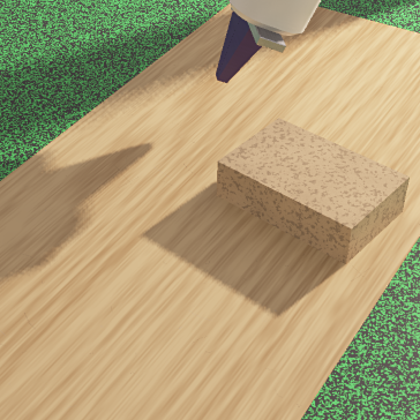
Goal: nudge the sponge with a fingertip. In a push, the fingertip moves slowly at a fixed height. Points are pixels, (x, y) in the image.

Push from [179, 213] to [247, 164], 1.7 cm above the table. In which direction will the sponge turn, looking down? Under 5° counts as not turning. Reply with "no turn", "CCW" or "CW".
CW
